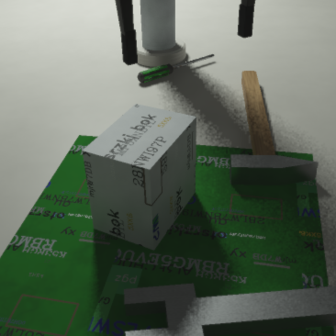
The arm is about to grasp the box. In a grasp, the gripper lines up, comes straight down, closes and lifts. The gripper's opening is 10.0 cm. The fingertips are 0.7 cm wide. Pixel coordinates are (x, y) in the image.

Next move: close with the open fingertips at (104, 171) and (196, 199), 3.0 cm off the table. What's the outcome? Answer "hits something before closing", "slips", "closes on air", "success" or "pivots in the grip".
success
